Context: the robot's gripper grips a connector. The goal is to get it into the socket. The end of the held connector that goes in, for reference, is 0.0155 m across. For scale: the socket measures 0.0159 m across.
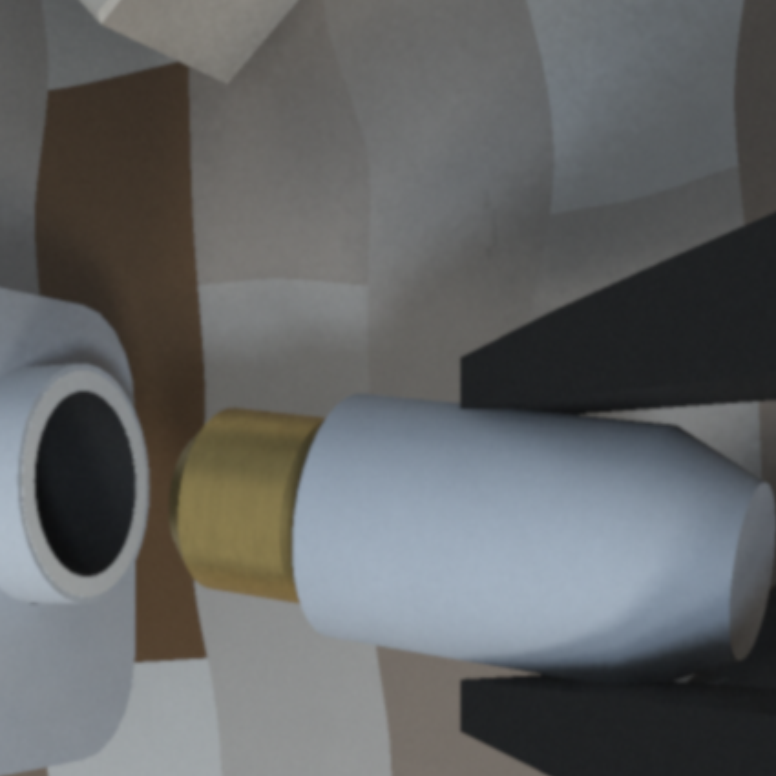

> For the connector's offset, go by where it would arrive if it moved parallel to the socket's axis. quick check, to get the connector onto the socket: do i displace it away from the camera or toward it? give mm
toward the camera, 5 mm
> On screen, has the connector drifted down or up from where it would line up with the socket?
Down
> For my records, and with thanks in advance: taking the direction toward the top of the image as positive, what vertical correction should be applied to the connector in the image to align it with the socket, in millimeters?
+1 mm
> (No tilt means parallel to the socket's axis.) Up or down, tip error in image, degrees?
Up 7.6°
